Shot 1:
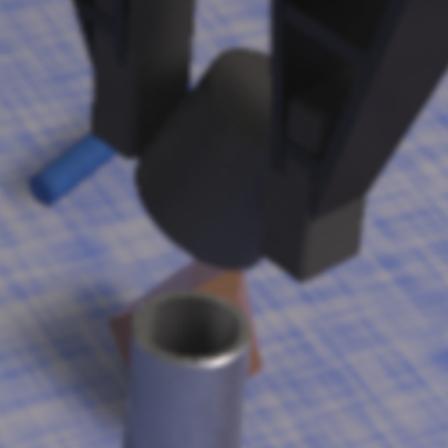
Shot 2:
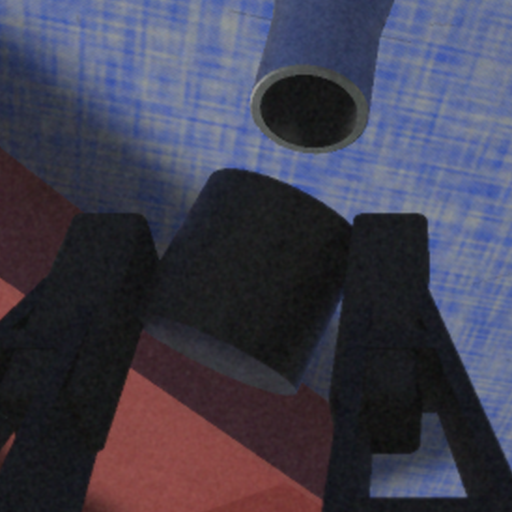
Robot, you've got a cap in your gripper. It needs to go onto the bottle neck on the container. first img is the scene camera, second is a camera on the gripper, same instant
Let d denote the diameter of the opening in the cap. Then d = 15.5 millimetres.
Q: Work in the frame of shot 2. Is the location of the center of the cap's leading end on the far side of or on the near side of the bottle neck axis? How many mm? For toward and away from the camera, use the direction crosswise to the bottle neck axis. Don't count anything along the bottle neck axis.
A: 0.1 mm to the near side
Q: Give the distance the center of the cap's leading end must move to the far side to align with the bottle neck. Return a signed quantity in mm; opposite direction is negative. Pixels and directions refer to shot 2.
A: +0.1
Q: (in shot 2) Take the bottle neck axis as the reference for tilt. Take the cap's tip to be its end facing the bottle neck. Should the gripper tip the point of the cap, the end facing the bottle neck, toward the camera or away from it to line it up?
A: Away from it
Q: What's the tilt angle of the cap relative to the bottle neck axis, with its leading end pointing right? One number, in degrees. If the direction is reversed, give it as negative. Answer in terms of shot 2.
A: +16
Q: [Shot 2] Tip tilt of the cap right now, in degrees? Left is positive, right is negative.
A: -16°
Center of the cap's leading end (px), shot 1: (200, 210)
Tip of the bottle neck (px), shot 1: (191, 326)
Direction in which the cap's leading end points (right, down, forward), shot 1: [-0.49, 0.52, 0.70]
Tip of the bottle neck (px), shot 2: (309, 112)
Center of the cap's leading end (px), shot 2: (288, 213)
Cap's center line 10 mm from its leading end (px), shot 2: (244, 295)
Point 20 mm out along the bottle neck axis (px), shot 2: (283, 235)
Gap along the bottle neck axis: 16.8 mm
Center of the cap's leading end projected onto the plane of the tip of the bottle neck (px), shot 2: (309, 111)
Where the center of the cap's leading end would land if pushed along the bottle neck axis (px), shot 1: (191, 326)
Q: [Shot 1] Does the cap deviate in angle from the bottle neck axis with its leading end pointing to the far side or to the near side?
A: Far side
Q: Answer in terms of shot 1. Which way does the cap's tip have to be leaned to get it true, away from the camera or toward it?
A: Toward
